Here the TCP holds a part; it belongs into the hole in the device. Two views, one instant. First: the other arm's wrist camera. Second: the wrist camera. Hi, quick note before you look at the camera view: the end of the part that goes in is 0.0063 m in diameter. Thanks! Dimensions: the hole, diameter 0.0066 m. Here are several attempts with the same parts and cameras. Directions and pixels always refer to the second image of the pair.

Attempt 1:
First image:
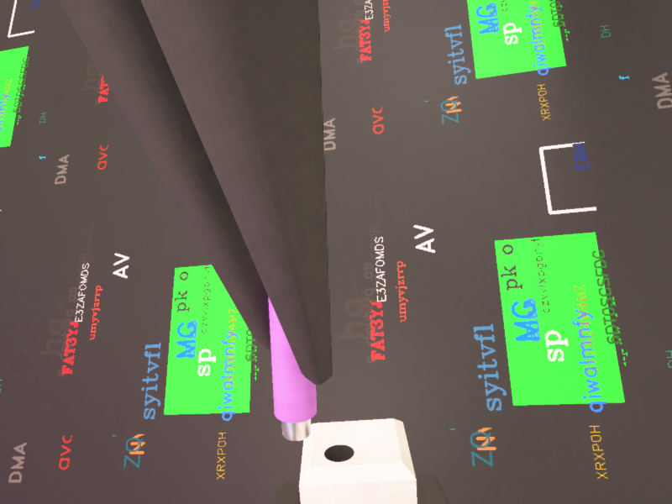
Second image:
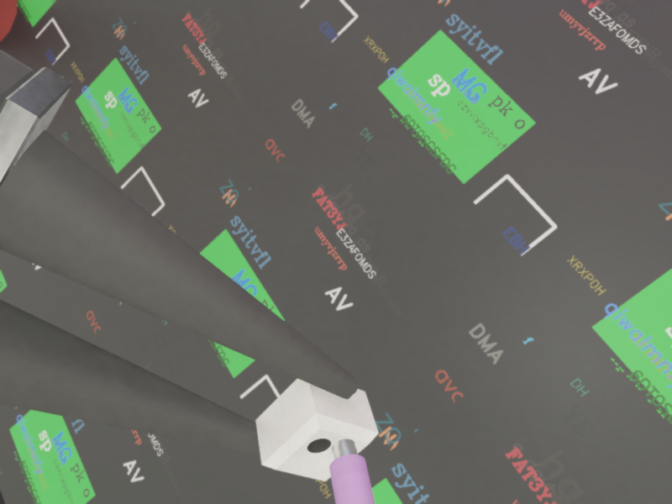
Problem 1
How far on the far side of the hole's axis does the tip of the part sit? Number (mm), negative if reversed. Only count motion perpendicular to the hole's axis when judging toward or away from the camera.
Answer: -6.4
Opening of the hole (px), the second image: [319, 445]
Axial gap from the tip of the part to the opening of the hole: 5.8 mm

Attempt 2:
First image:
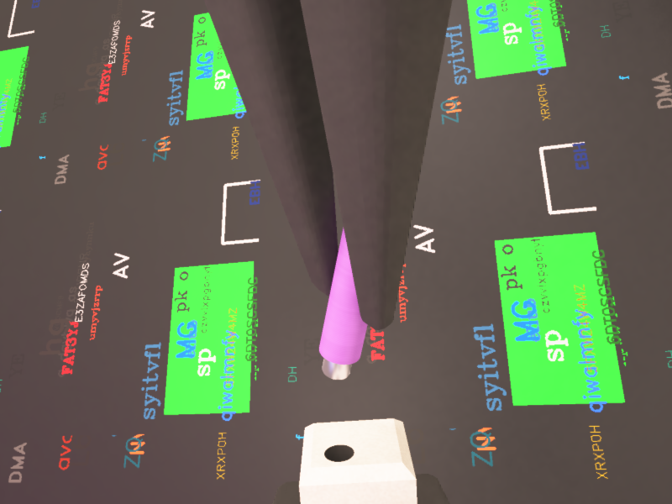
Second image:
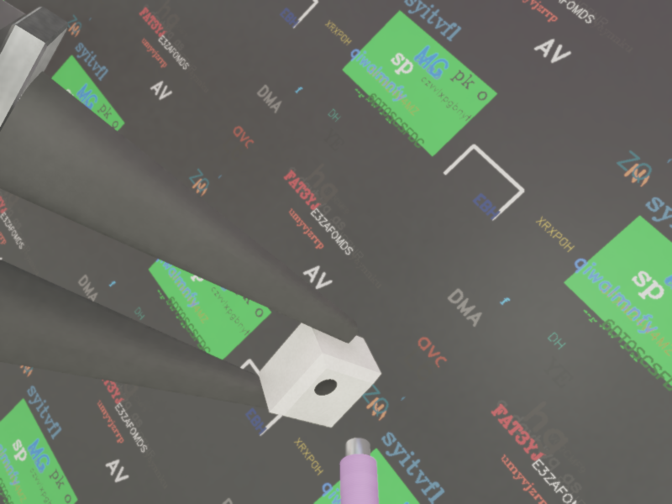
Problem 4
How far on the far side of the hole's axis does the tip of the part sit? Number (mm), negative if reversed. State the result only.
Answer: 3.5
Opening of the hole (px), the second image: [325, 387]
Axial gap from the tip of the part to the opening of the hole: 17.5 mm

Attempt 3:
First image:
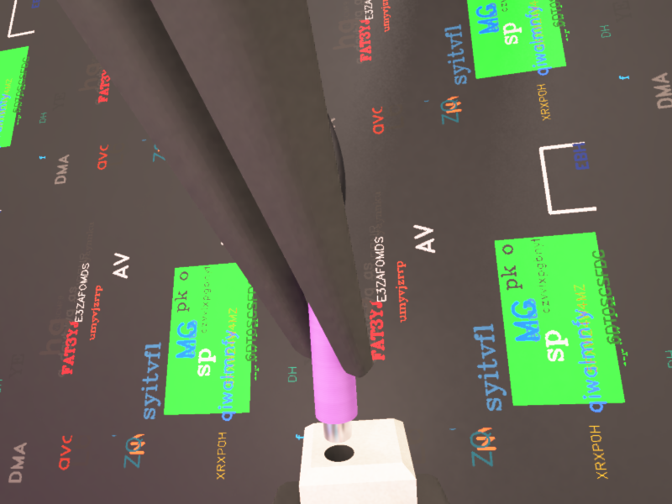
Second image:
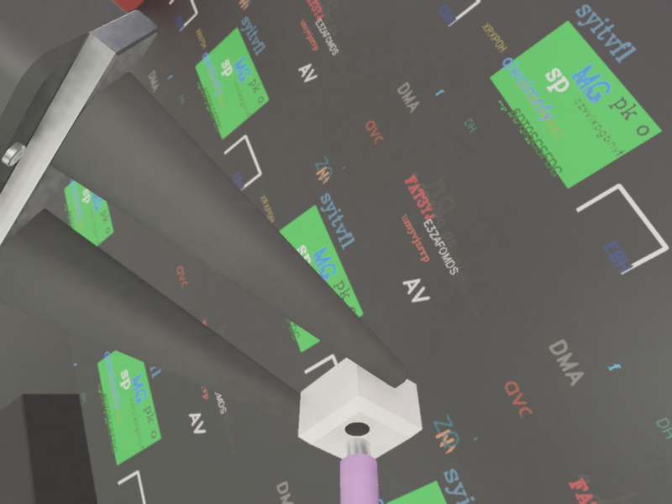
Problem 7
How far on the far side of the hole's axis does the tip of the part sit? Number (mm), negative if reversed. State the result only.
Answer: 0.0
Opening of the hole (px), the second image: [357, 429]
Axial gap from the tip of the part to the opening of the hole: 4.3 mm

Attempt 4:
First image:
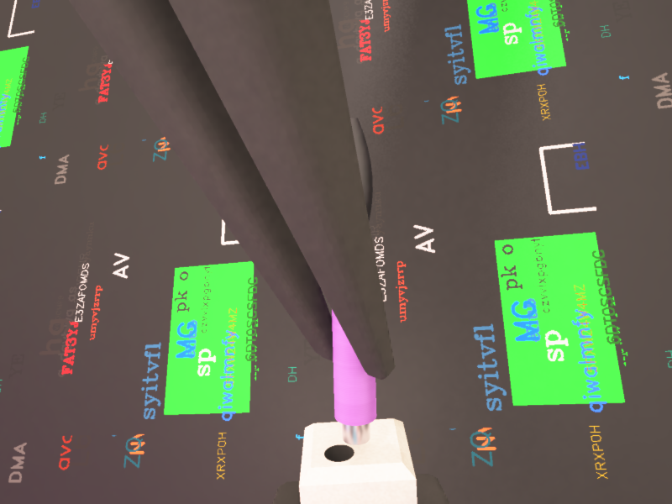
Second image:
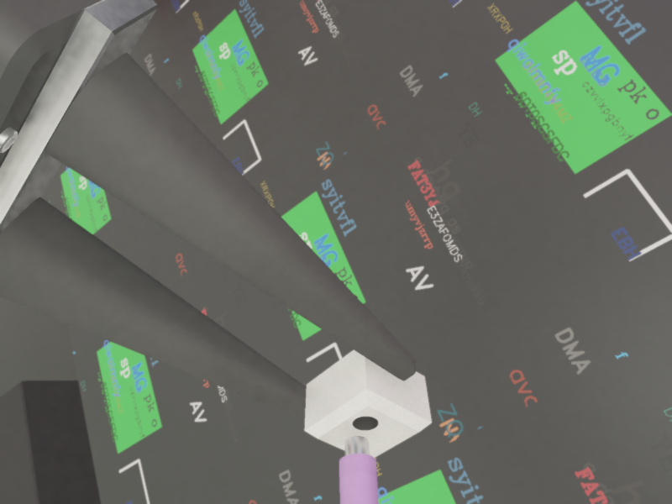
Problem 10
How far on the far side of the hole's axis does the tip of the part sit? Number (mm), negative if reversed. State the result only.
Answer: 3.1
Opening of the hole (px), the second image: [365, 423]
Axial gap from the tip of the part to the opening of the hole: 3.1 mm

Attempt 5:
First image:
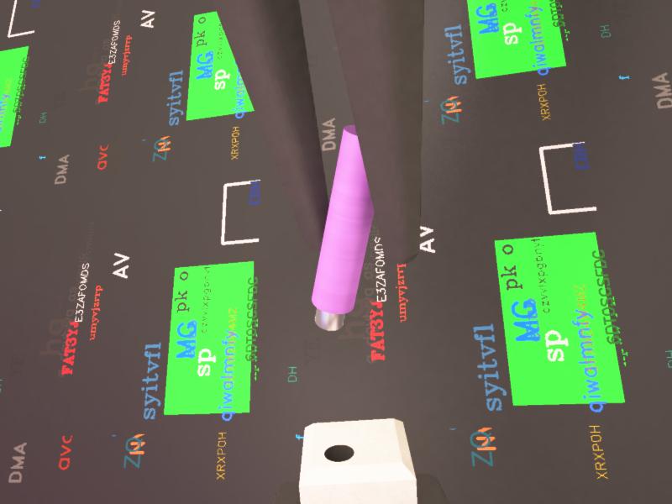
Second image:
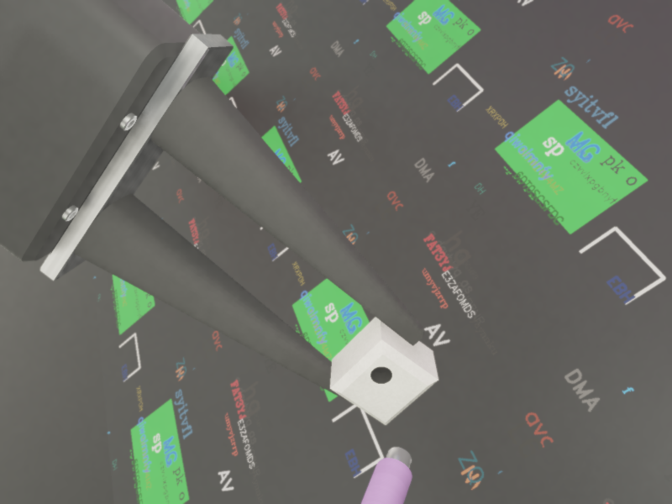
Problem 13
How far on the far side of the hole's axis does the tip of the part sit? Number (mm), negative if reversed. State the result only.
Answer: 2.9
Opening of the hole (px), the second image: [381, 375]
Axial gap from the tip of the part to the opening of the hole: 28.7 mm

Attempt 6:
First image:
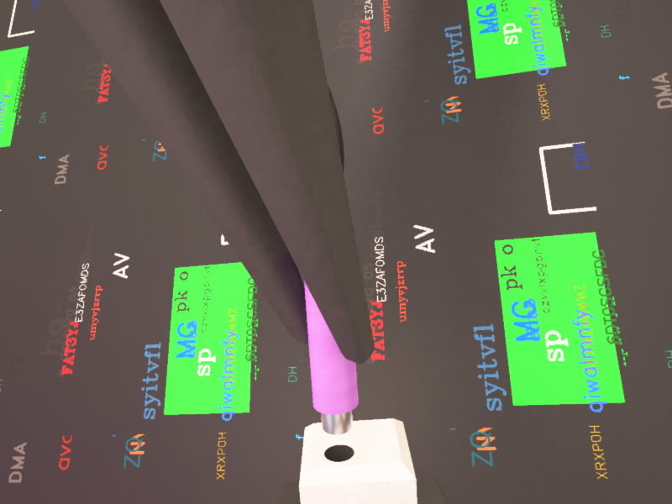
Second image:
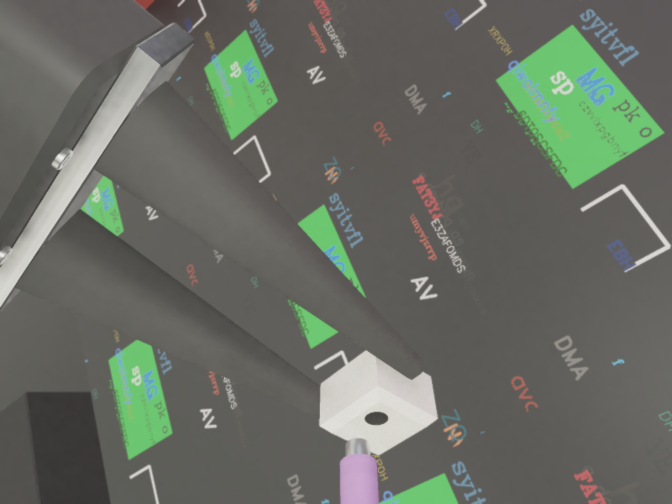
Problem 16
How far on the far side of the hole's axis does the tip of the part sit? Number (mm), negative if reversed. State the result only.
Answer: -4.8
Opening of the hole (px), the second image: [376, 418]
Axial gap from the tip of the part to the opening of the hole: 10.5 mm
